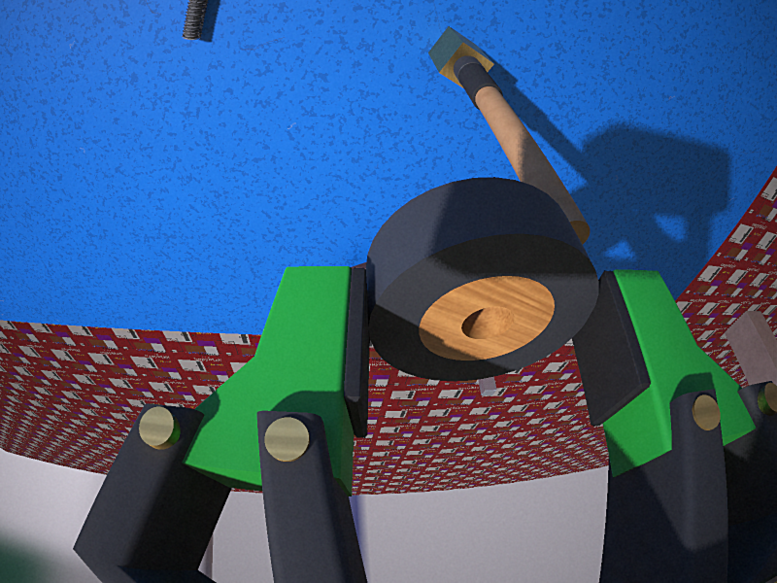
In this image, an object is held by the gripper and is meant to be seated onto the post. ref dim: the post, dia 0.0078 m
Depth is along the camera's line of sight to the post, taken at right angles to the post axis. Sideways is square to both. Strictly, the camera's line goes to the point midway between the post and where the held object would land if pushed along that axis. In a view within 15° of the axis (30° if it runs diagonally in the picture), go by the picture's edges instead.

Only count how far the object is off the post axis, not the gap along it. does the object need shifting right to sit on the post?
yes
